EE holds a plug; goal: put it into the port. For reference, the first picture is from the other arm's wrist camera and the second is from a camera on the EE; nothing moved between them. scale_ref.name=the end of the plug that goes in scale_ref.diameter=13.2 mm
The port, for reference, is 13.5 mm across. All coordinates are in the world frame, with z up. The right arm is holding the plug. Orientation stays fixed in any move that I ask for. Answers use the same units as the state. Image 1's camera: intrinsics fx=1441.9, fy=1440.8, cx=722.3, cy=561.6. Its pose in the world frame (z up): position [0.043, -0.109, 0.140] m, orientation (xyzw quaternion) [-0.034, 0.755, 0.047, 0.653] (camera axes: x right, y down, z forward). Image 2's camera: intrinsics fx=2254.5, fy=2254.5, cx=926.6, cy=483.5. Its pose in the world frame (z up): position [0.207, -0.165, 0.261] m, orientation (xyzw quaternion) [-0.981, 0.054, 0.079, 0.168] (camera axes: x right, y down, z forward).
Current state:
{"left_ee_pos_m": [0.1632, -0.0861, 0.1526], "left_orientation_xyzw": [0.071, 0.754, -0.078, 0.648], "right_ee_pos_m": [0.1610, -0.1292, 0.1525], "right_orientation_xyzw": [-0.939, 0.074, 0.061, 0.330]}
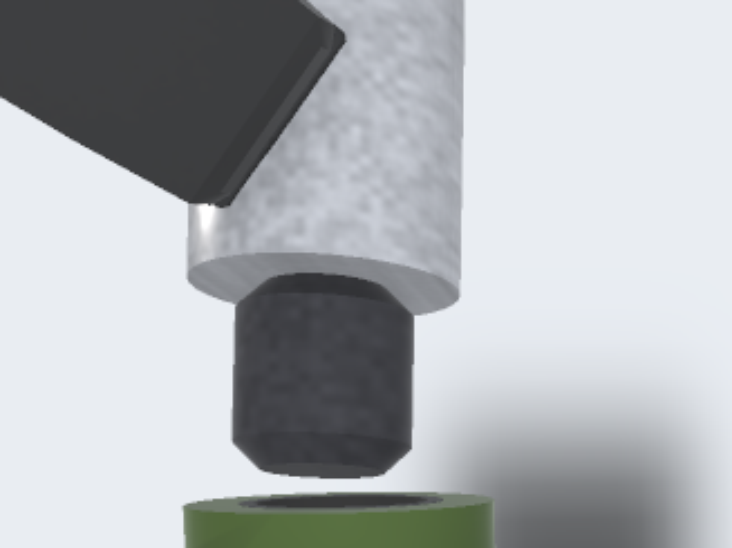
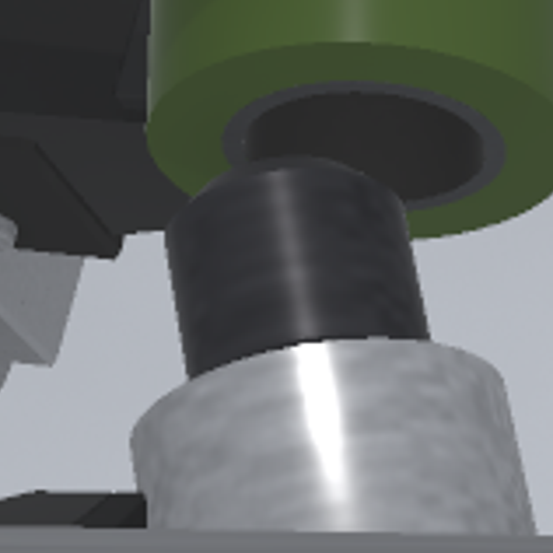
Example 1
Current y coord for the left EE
-0.0861
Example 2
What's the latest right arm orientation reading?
[-0.939, 0.074, 0.061, 0.330]
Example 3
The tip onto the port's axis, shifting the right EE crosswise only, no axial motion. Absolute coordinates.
[0.1657, -0.1292, 0.1516]
